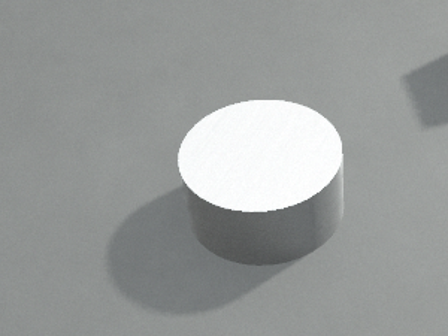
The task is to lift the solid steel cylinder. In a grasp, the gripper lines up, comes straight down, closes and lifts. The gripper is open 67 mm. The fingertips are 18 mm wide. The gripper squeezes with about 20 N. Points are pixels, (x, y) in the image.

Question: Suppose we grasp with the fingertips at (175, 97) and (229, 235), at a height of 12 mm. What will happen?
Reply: A finger hits the solid steel cylinder on the way in.
